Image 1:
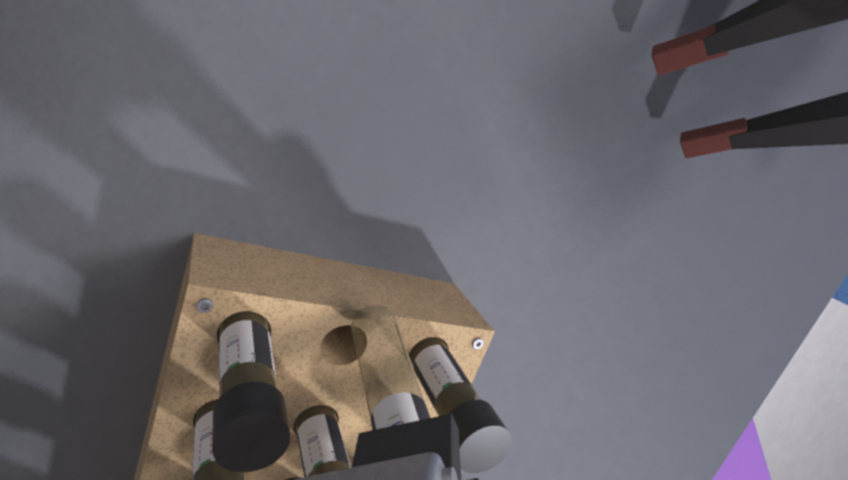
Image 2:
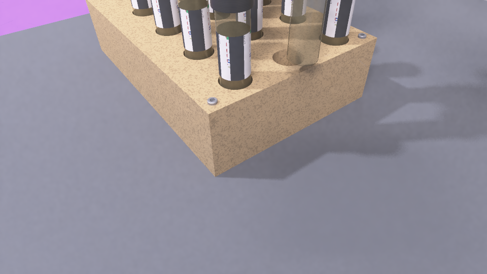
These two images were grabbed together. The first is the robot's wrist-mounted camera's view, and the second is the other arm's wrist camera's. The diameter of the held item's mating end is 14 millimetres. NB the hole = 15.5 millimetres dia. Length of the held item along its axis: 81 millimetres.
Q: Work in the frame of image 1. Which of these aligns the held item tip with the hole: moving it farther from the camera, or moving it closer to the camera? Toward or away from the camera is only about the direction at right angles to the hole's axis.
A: Farther
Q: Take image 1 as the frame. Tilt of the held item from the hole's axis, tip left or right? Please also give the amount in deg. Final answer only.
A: Right, 6°
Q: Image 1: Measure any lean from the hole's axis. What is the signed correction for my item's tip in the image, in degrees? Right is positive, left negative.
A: -6°
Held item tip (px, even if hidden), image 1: [373, 322]
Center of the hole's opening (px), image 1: [344, 345]
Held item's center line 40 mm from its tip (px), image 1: [399, 414]
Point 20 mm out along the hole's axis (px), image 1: [358, 383]
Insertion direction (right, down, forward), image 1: [-0.34, -0.39, 0.86]
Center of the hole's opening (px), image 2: [288, 57]
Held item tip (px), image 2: [302, 60]
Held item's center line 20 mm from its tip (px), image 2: [307, 14]
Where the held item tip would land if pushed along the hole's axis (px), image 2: [300, 71]
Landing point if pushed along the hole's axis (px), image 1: [368, 312]
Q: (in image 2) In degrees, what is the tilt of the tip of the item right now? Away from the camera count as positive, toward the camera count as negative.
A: -6°
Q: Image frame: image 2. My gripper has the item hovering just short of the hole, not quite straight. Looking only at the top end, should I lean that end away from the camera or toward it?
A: Toward the camera.
